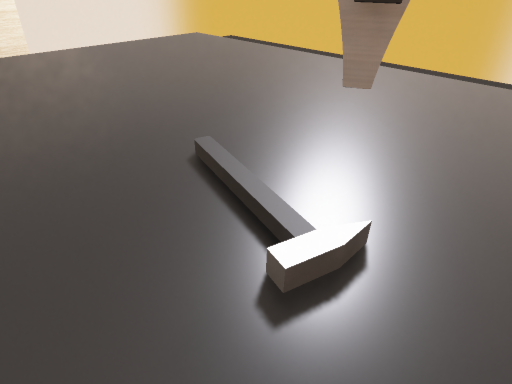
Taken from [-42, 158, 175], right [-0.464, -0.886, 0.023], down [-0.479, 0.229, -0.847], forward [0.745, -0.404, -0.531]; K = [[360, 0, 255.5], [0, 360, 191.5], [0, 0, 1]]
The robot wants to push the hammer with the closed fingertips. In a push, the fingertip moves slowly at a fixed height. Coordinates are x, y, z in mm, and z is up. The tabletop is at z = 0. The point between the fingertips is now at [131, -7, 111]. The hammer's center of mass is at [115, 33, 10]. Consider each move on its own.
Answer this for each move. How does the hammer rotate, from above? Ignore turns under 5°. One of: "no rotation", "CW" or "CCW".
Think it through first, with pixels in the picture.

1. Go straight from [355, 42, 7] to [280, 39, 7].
Center of mass: [303, 241]
Path: [184, 129] to [210, 154]
Looking along the push, its line passes 1 mm left of the center of mass.
That leaves almost no lever to turn it.
Answer: no rotation

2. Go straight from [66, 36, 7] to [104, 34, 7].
Center of mass: [303, 241]
Path: [345, 294] to [311, 254]
The line of the push goes through the center of mass.
That leaves almost no lever to turn it.
Answer: no rotation

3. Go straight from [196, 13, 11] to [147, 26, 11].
Center of mass: [303, 241]
Path: [271, 181] to [288, 213]
Looking along the push, its line passes 1 mm right of the center of mass.
The fingertip meets that side 73° from head-on, so it slides along it, and the force ends up right of the center of mass.
That turns it counterclockwise.
Answer: CCW

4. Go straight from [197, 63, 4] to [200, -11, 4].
Center of mass: [303, 241]
Path: [219, 201] to [291, 180]
Looking along the push, its line passes 83 mm left of the center of mass.
Pushing on the left turns it clockwise.
Answer: CW

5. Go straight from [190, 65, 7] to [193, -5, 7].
Center of mass: [303, 241]
Path: [220, 203] to [289, 183]
Looking along the push, its line passes 76 mm left of the center of mass.
Pushing on the left turns it clockwise.
Answer: CW

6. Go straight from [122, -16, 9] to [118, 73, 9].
Center of mass: [303, 241]
Path: [350, 219] to [252, 256]
Looking along the push, its line passes 5 mm right of the center of mass.
Pushing on the right turns it counterclockwise.
Answer: CCW

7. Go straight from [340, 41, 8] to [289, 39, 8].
Center of mass: [303, 241]
Path: [189, 133] to [207, 149]
Looking along the push, its line passes 1 mm left of the center of mass.
That leaves almost no lever to turn it.
Answer: no rotation

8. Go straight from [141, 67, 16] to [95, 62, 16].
Center of mass: [303, 241]
Path: [245, 228] to [283, 267]
Looking along the push, its line passes 31 mm right of the center of mass.
Pushing on the right turns it counterclockwise.
Answer: CCW
